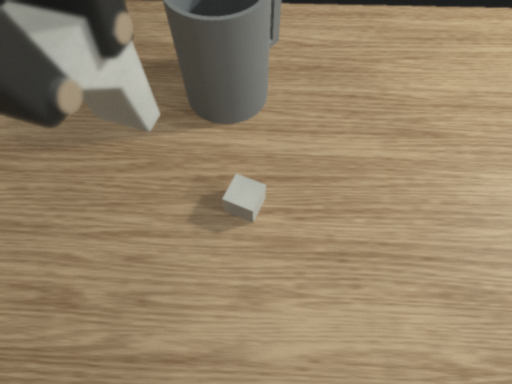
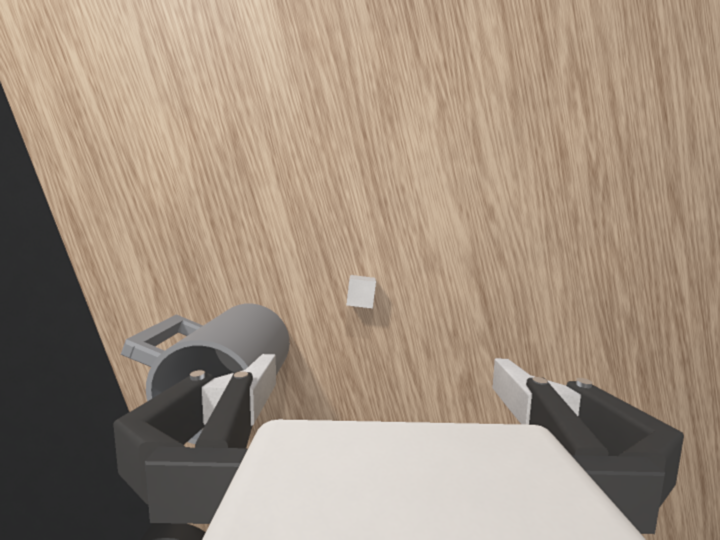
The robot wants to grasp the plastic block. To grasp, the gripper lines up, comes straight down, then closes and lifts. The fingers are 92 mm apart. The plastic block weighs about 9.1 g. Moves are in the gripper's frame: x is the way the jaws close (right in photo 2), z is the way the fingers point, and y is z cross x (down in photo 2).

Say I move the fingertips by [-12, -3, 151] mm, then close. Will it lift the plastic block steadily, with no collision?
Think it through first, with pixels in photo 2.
Open fingertips: [306, 289] and [412, 291]
Their height above the table: 10 mm
Way in: clear.
The fingers overlap it by 9 mm from their tips.
Width at the pads: 22 mm
Once gripped, the pads press on it head-on.
Weight: about 9.1 g
Center of mass: [361, 291], 1 mm horizontally from the middle of where it's gripped
The pads can hold that.
Answer: Yes.
